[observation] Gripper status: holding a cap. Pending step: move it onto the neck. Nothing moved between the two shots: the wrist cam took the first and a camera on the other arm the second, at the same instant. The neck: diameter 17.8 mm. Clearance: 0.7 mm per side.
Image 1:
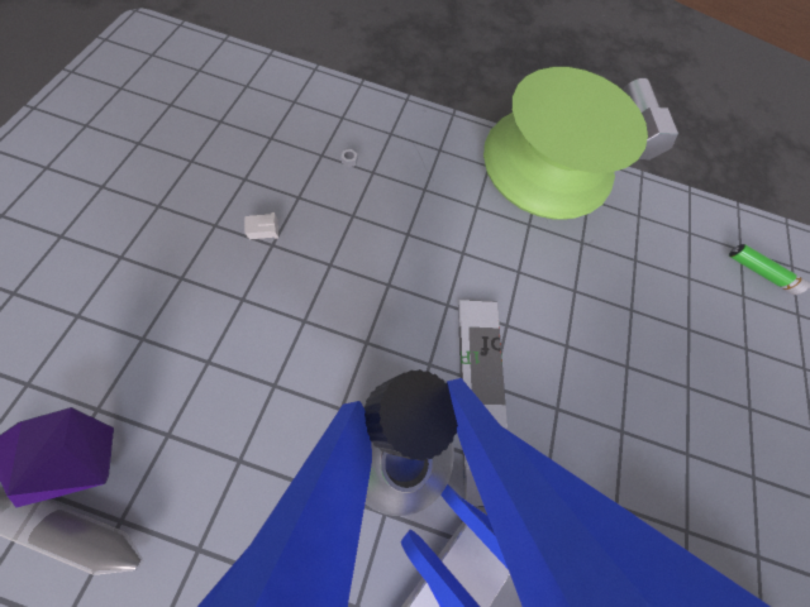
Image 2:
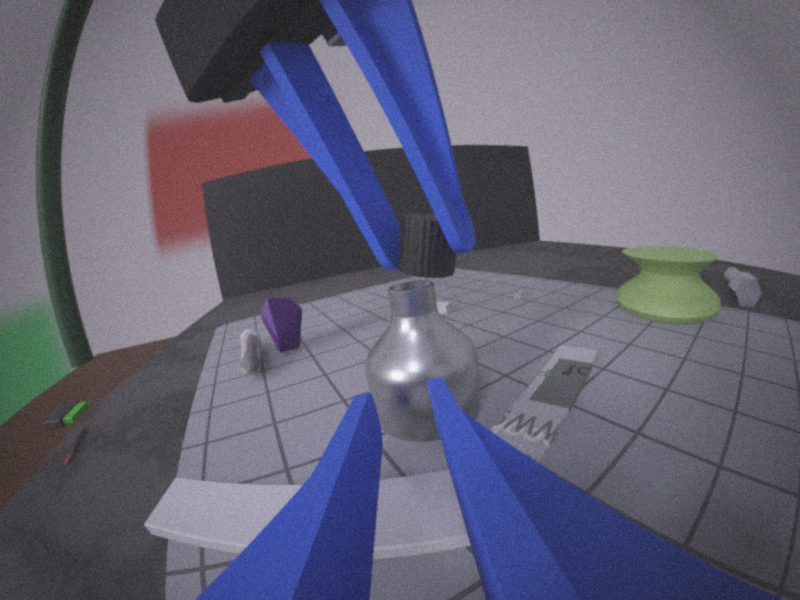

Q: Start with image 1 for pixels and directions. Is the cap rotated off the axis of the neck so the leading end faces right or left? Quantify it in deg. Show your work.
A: Leading end at [396, 415]
20 mm back along its center line: [418, 413]
If it were straight, that would be at [401, 416]
The difference has a component of 16.4 px right
At about 3.54 px/mm, that's 16.4 / 3.54 = 4.6 mm
Its rear end leans asin(4.6 / 20) = 13° that way, so its leading end points left
Final answer: left, 13°
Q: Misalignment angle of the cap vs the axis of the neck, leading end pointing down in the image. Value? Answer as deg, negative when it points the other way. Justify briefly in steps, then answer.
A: Leading end at [396, 415]
20 mm back along its center line: [418, 413]
If it were straight, that would be at [401, 416]
The difference has a component of 3.5 px up in the image
At about 3.78 px/mm, that's 3.5 / 3.78 = 0.9 mm
Its rear end leans asin(0.9 / 20) = 3° that way, so its leading end points down in the image
Final answer: 3
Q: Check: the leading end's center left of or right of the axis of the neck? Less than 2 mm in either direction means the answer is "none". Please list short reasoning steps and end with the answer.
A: Leading end at [396, 415], neck at [407, 462]
Gap along the axis ≈ 3.0 mm
Pushed straight on, it lands at [396, 415]
Its miss has a component of 10.8 px left
Scale that way ≈ 2.94 px/mm
Offset = 10.8 / 2.94 = 3.7 mm
Final answer: left
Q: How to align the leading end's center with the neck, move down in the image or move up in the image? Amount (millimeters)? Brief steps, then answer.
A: Leading end at [396, 415], neck at [407, 462]
Gap along the axis ≈ 3.0 mm
Pushed straight on, it lands at [396, 415]
Its miss has a component of 47.1 px up in the image
Scale that way ≈ 3.2 px/mm
Offset = 47.1 / 3.2 = 14.7 mm
Final answer: down, 14.7 mm
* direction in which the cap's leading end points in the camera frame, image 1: [-0.32, 0.36, 0.88]
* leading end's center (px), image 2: [426, 269]
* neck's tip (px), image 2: [410, 285]
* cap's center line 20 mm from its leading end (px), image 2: [430, 222]
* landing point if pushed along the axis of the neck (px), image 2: [427, 276]
